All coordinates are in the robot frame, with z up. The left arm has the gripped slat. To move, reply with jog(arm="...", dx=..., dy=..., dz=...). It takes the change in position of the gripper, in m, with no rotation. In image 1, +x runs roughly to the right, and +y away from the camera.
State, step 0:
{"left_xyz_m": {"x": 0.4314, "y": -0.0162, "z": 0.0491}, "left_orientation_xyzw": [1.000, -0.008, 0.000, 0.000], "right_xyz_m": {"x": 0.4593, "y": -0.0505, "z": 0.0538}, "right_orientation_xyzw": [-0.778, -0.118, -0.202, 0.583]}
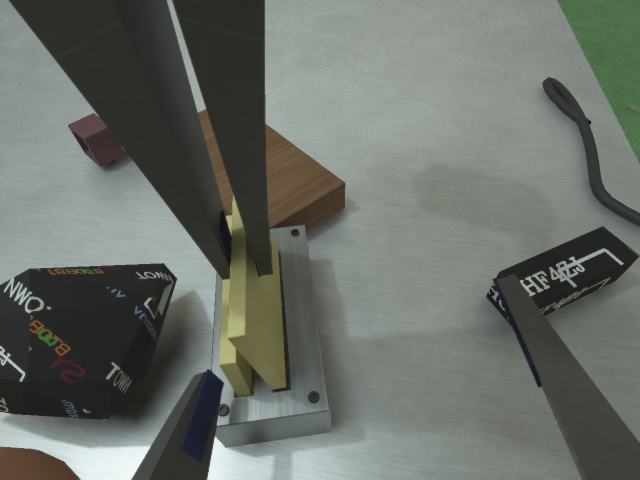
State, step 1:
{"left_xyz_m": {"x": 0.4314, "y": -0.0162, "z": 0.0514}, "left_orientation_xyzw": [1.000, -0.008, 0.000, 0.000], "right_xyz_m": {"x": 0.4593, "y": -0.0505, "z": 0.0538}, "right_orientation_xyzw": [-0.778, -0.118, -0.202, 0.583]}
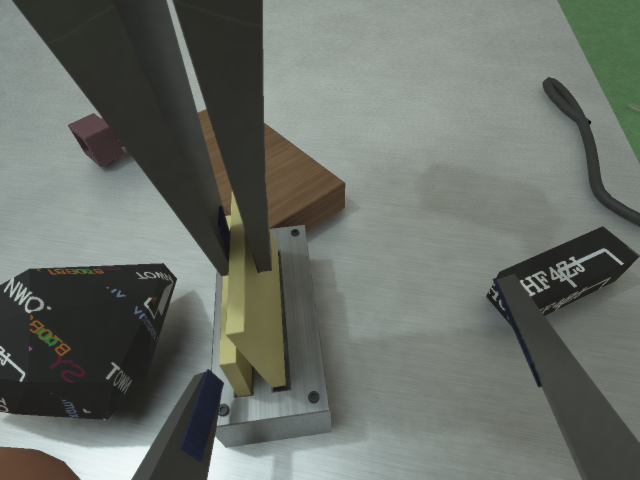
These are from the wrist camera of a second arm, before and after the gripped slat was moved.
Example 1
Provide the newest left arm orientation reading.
[1.000, -0.008, 0.000, 0.000]

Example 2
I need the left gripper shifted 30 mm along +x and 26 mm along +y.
jog(arm="left", dx=0.0300, dy=0.0260, dz=0.0000)
